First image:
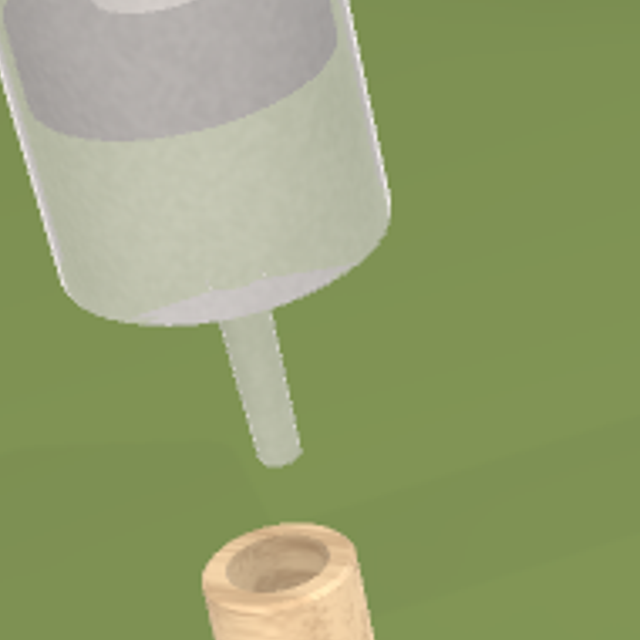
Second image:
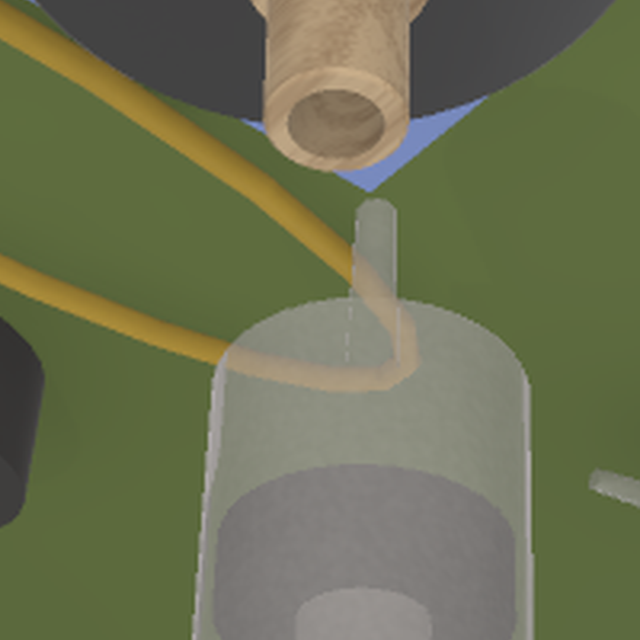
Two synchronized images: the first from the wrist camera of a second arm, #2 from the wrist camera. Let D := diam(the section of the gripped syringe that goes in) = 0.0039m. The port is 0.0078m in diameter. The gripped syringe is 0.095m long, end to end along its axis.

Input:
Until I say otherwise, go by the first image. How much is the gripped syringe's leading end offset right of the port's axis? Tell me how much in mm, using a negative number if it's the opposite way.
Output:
1.9
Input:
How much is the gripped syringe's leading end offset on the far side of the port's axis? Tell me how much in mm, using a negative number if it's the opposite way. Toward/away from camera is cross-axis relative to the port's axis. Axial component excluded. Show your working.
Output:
The first image: tip at [279, 454], port at [277, 563]
The second image: tip at [376, 212], port at [336, 125]
Let g be the gap along the axis, d the offset away from the first image's camera, and s the offset to the right in the first image
s ≈ 1.9 mm
In the first image it looks 7.7 mm out along the axis: 0.85 g + 0.52 d = 7.7
In the second image it looks 3.3 mm across the axis (right is positive): 1.0 d - 0.05 s = 3.3
Solving: g = 7.0 mm, d = 3.4 mm
So: 3.4
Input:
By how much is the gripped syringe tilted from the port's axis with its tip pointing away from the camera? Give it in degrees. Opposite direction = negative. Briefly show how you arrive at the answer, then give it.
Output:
Tip at [279, 454]
30 mm back along its center line: [185, 77]
If it were straight, that would be at [194, 71]
The difference has a component of 3.9 px toward the camera
At about 5.82 px/mm, that's 3.9 / 5.82 = 0.7 mm
Its back end leans asin(0.7 / 30) = 1° that way, so its tip points away from the camera
So: 1
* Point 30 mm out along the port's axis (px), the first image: [192, 192]
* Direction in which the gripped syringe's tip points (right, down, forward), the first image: [0.17, 0.77, 0.61]
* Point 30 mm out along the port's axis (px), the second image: [330, 444]
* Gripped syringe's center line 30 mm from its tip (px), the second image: [366, 537]
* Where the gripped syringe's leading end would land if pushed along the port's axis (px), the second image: [377, 144]
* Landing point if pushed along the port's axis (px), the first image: [297, 534]
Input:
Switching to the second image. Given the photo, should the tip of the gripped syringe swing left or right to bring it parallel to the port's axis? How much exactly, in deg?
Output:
Left, 1°
